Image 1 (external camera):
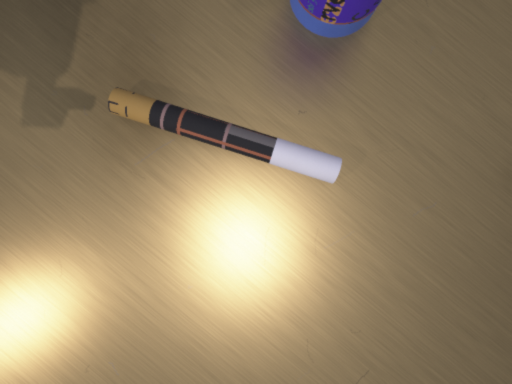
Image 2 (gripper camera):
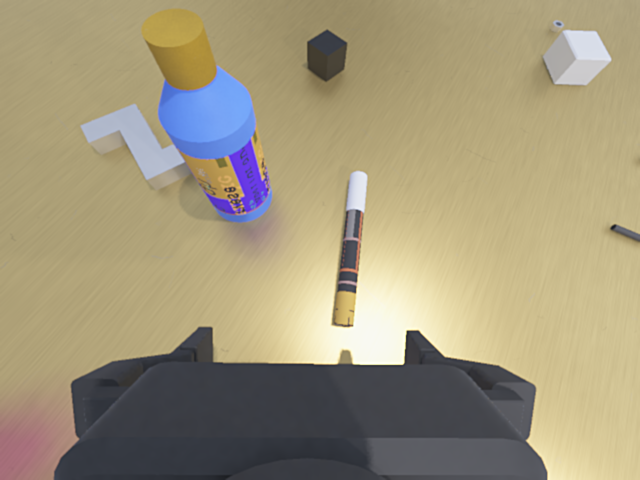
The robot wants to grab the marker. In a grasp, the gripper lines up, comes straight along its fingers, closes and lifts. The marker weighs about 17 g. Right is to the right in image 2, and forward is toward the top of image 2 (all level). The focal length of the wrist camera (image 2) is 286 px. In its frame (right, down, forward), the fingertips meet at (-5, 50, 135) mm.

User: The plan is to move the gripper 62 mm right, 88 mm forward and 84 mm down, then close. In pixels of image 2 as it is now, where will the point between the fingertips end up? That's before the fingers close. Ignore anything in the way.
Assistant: (382, 242)

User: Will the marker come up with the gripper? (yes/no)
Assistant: yes

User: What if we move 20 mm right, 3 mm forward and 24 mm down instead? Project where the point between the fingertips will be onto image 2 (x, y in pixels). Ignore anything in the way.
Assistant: (344, 341)

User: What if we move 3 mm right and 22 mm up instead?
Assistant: (316, 344)

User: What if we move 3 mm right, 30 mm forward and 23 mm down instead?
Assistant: (315, 293)

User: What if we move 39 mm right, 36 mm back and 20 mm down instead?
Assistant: (386, 426)
